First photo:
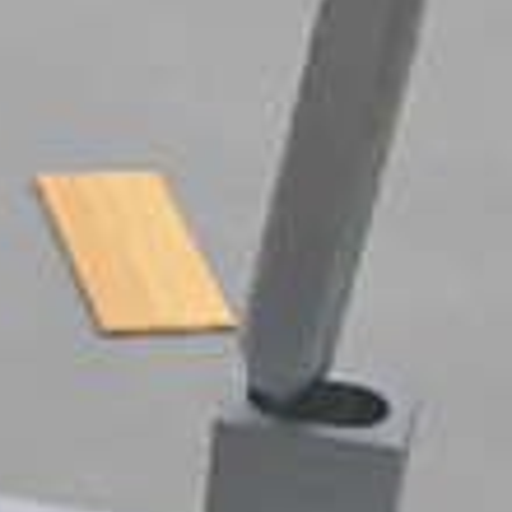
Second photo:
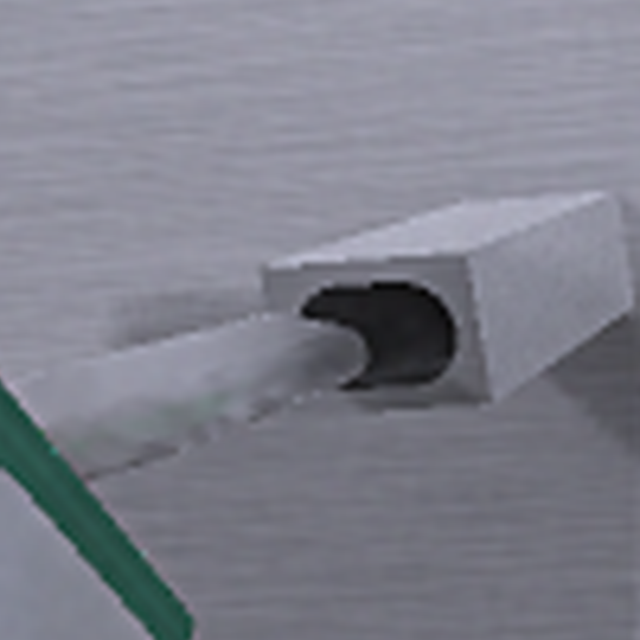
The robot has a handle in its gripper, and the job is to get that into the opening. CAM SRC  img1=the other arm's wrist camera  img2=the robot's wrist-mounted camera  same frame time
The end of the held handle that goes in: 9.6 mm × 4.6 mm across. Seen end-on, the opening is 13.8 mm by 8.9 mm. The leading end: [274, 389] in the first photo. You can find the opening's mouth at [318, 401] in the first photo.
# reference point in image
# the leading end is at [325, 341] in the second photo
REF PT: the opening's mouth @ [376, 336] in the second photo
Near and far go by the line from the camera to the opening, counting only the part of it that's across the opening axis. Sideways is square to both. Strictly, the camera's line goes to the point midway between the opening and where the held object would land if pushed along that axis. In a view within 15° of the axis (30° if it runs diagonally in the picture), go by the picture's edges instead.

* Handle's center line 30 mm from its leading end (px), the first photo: [351, 91]
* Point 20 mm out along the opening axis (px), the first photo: [341, 207]
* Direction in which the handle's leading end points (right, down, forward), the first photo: [-0.20, 0.83, 0.52]
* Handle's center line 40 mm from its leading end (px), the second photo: [61, 429]
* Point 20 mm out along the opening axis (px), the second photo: [250, 395]
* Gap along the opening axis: 0 mm
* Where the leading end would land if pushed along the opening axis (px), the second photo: [328, 340]
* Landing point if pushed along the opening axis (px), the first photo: [274, 394]
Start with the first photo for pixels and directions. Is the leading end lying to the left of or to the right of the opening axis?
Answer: Left
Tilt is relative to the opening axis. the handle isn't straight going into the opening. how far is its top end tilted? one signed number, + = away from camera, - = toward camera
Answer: +4°
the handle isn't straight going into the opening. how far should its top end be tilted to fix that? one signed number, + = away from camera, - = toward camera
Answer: -4°
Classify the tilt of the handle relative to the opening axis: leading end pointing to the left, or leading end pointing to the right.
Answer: Left
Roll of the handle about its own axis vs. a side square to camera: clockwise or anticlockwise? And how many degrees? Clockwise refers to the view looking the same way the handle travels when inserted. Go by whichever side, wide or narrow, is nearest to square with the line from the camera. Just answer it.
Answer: Clockwise, 18 degrees
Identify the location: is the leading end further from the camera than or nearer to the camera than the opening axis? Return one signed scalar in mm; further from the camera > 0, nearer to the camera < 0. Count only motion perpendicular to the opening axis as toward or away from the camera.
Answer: 0
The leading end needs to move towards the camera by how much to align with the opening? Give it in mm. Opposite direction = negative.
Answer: 0
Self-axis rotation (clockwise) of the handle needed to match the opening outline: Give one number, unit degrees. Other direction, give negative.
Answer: -16
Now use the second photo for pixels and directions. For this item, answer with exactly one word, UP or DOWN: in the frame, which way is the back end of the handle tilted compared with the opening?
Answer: UP
